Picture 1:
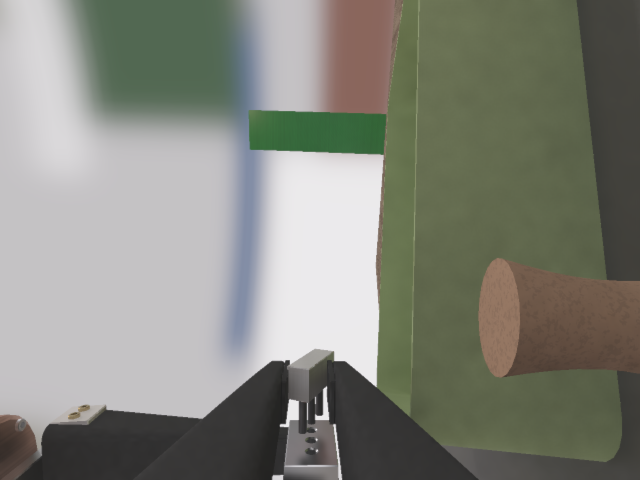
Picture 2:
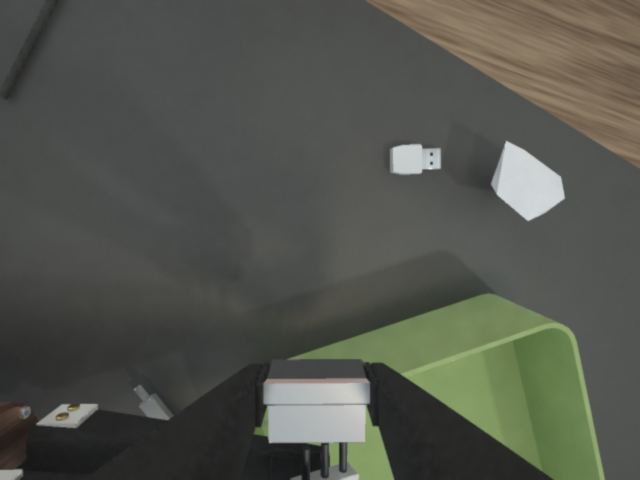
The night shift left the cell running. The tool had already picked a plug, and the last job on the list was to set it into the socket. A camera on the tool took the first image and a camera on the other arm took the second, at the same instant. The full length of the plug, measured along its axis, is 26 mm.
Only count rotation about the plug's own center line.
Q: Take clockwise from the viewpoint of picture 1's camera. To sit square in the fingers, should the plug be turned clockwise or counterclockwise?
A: counterclockwise

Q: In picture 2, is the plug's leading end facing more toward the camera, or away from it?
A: toward
